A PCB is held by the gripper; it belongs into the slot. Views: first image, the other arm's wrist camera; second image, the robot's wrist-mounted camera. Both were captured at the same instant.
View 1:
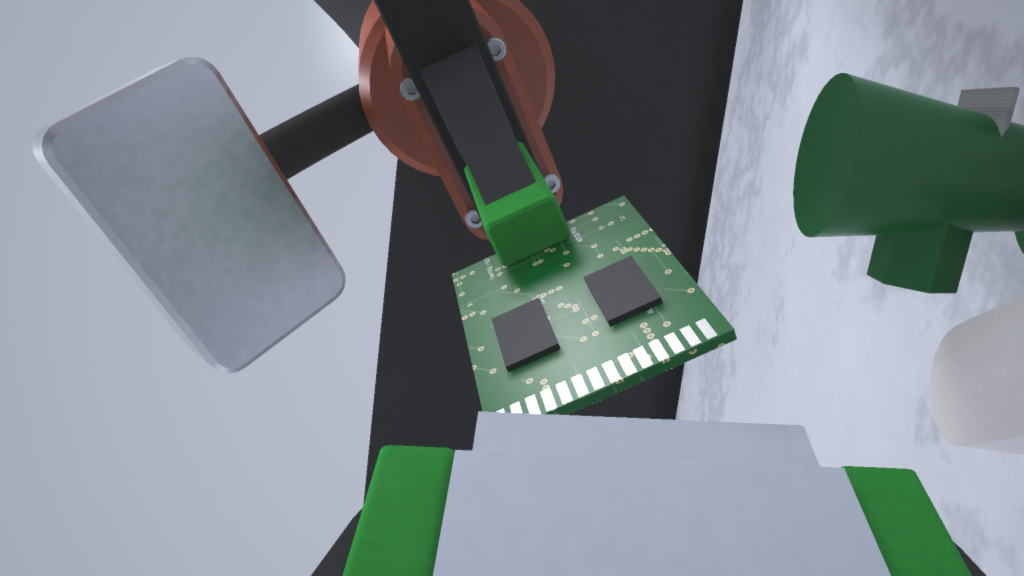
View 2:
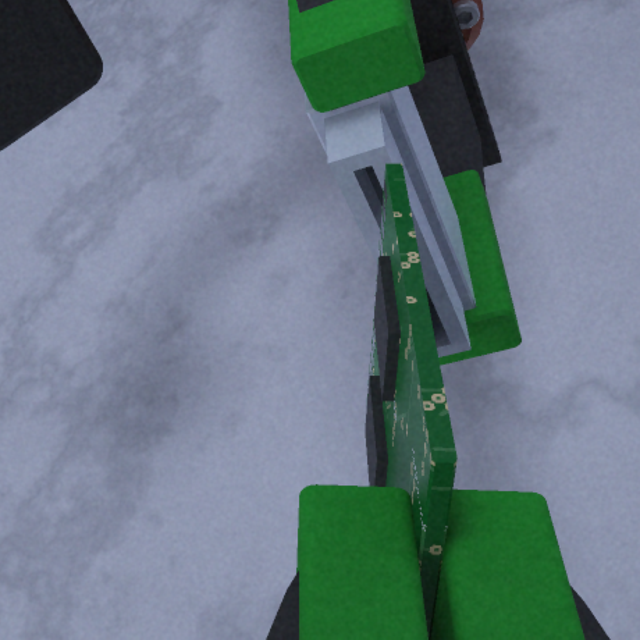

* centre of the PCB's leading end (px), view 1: (613, 390)
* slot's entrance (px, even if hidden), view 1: (636, 438)
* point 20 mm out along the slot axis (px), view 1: (624, 330)
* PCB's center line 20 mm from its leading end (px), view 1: (569, 301)
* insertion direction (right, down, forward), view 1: [-0.06, 0.54, -0.84]
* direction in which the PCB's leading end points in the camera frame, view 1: [0.19, 0.49, -0.85]
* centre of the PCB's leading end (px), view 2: (382, 291)
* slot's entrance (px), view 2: (406, 265)
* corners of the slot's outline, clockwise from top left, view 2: (353, 171), (371, 165), (451, 344), (435, 348)
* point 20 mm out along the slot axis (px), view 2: (430, 419)
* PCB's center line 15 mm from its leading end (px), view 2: (394, 384)
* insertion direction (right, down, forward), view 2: [0.01, -0.72, 0.70]
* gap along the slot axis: 5.0 mm
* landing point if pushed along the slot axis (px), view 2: (378, 257)
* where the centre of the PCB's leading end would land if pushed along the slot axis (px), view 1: (615, 420)

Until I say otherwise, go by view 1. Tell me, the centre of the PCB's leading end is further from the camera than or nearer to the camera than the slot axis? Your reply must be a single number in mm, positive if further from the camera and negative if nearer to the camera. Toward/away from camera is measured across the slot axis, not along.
-2.8

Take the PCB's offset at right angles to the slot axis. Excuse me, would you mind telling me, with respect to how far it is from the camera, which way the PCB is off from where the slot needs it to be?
Too near the camera

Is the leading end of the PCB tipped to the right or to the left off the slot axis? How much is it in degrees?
14° right

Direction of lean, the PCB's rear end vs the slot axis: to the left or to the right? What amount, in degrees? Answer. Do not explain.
14° left

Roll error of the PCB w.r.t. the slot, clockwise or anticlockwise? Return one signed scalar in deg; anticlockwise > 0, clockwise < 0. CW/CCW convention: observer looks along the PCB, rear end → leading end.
-22
